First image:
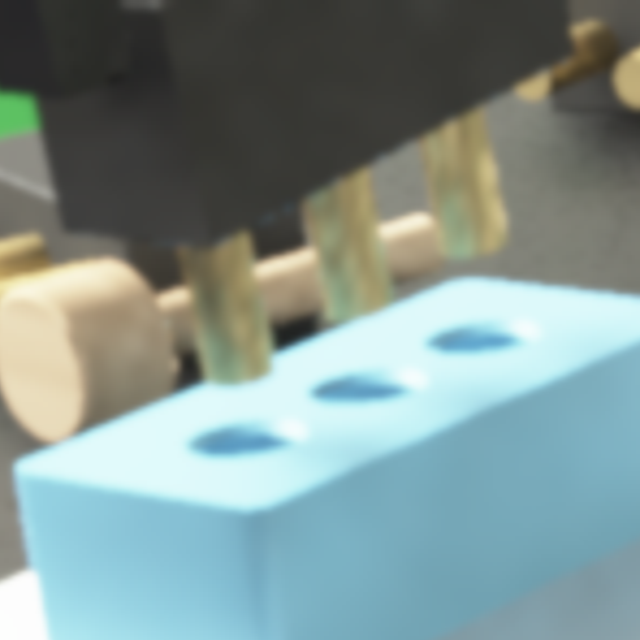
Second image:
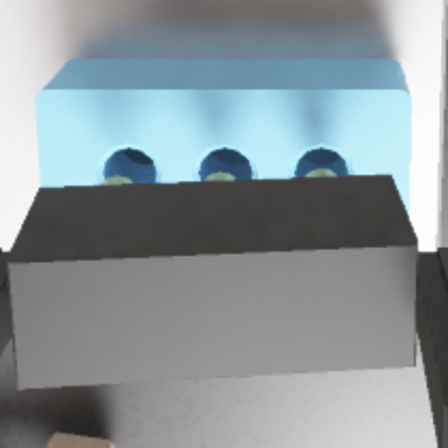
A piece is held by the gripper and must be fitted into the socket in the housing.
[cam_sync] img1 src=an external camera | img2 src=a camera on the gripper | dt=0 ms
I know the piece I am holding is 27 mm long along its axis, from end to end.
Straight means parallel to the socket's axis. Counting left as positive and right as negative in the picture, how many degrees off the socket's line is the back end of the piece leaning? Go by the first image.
4°

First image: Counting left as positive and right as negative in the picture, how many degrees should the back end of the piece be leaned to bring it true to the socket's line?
-4°

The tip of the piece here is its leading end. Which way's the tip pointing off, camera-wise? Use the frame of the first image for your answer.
Away from the camera.

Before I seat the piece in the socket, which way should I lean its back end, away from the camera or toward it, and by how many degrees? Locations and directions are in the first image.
Away from the camera, by 4 degrees.

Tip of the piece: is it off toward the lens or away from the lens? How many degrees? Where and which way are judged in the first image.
Away from the lens, 4°
